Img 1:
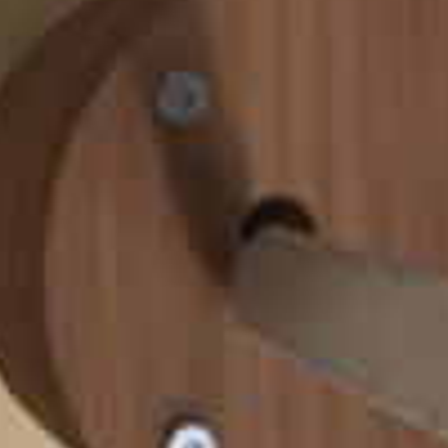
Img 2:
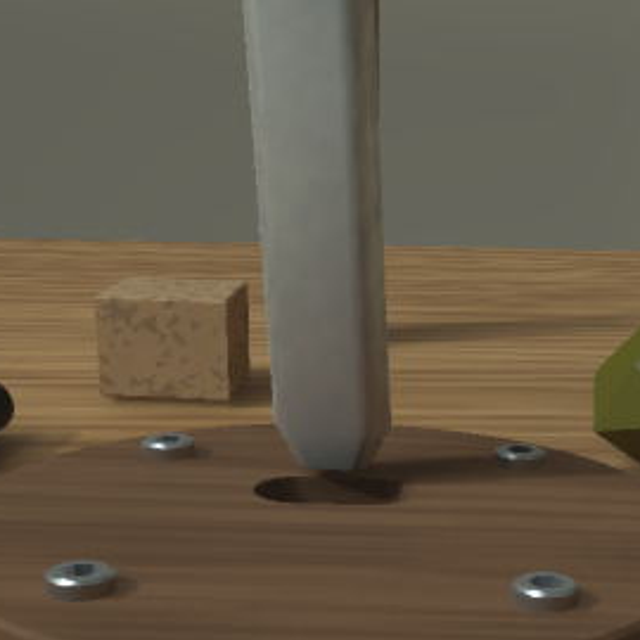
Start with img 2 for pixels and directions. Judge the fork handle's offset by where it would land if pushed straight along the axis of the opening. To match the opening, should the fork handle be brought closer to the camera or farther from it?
Closer
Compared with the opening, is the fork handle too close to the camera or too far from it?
Too far
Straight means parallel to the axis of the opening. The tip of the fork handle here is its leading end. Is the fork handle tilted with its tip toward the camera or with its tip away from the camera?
It's tilted 2° with its tip away from the camera.
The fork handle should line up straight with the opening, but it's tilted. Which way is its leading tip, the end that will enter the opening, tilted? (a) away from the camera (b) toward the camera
a
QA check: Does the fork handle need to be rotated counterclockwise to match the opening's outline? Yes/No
Yes
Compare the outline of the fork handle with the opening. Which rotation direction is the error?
Clockwise
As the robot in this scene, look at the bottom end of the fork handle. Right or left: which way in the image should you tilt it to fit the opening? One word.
left
